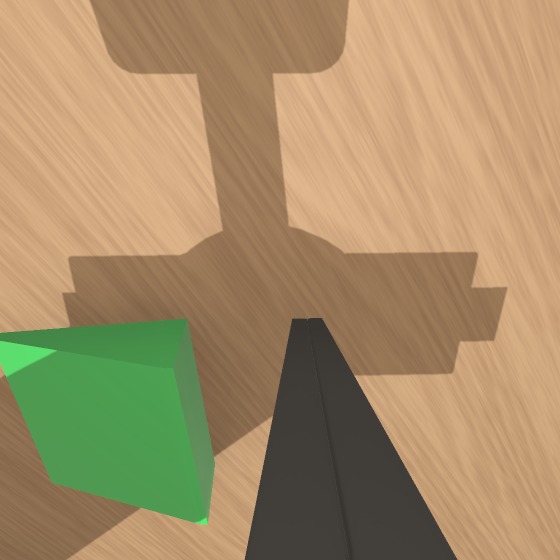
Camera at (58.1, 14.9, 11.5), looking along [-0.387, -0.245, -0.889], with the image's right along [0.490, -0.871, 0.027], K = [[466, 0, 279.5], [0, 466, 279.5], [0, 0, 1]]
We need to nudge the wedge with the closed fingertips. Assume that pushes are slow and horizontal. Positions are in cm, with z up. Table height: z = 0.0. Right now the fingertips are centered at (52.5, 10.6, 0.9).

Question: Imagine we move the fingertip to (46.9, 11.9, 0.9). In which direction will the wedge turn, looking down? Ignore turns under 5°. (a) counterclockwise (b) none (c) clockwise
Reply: c
